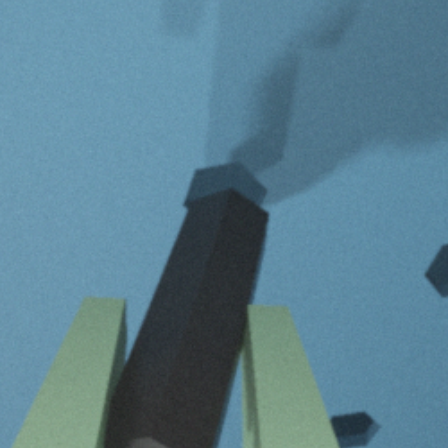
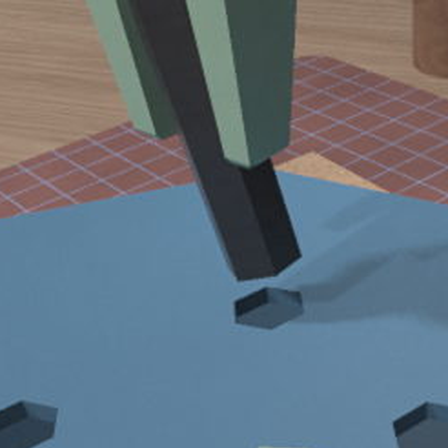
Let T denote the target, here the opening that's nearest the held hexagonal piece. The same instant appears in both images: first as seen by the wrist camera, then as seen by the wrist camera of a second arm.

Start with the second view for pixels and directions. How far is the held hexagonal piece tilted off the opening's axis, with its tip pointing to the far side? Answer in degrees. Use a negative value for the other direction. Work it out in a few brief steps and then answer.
If it were straight, the held hexagonal piece would be seen about 59° from end-on
It's seen about 66° from end-on
Its back end leans 66 - 59 = 7° to the far side, so its tip points to the near side
Answer: -7
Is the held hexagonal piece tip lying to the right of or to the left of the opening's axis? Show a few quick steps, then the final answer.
Tip at (264, 262), opening at (268, 307)
Gap along the axis ≈ 10.1 mm
Pushed straight in, it lands at (272, 306)
Its miss has a component of 4.6 px right
Scale that way ≈ 5.1 px/mm
Offset = 4.6 / 5.1 = 0.9 mm
Answer: Right
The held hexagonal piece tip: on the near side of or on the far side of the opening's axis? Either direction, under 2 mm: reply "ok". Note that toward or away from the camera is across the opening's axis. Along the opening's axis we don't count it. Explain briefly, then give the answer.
The second view: tip at (264, 262), opening at (268, 307)
The first view: tip at (228, 225), opening at (224, 197)
Let g be the gap along the axis, d the offset away from the second view's camera, and s the offset to the right in the second view
s ≈ 0.9 mm
In the second view it looks 8.5 mm out along the axis: 0.83 g + 0.55 d = 8.5
In the first view it looks 4.6 mm out along the axis: 0.52 g - 0.62 d - 0.58 s = 4.6
Solving: g = 10.1 mm, d = 0.2 mm
Answer: ok
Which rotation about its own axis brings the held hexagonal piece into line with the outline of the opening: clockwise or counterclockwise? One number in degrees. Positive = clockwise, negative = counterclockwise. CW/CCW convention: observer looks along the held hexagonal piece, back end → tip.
+15
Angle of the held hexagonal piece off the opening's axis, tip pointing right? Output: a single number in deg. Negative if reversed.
+8
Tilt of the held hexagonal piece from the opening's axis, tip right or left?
Right
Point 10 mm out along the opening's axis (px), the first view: (225, 228)
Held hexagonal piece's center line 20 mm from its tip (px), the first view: (204, 303)
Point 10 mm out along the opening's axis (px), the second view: (260, 263)
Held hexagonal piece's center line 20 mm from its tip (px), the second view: (230, 162)
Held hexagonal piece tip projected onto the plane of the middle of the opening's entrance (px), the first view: (228, 194)
